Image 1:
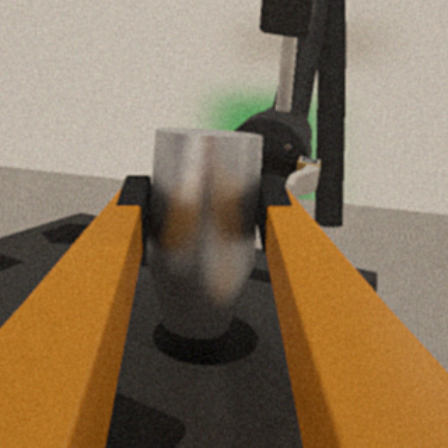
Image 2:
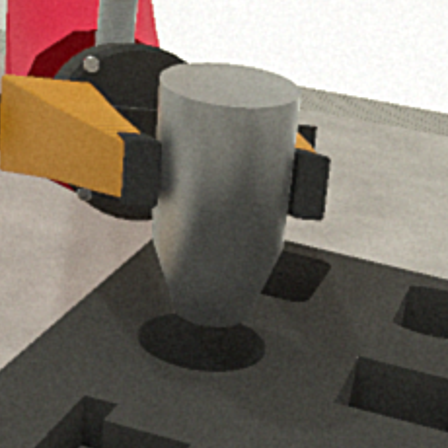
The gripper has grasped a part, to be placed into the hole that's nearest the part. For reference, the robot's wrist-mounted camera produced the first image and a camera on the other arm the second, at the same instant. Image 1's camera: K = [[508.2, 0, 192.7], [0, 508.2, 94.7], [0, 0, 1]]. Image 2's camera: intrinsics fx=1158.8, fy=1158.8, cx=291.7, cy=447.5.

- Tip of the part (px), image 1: x=195, y=323
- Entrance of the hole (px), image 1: x=205, y=335
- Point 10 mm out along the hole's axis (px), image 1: x=205, y=303
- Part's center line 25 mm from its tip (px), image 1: x=201, y=237
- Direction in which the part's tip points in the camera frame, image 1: [-0.07, 1.00, -0.01]
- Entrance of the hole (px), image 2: x=202, y=340
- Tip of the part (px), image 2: x=212, y=308
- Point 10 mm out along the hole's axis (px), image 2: x=206, y=304
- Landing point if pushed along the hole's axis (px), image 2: x=209, y=331
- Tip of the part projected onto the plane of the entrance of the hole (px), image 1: x=195, y=344
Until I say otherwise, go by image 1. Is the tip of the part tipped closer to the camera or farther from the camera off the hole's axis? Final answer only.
Closer
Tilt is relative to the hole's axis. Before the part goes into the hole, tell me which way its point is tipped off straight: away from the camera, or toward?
Toward
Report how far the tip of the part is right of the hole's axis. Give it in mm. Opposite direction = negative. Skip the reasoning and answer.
-2.8
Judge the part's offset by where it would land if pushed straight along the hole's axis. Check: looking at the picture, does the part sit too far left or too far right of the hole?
Too far left
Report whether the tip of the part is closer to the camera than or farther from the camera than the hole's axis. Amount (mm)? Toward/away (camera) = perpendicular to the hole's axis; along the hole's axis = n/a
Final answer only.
5.4 mm closer
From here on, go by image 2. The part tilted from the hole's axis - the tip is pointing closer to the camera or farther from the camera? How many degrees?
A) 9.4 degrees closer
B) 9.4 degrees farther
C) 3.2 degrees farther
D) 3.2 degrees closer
C
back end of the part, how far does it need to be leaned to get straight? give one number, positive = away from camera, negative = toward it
+3.2°
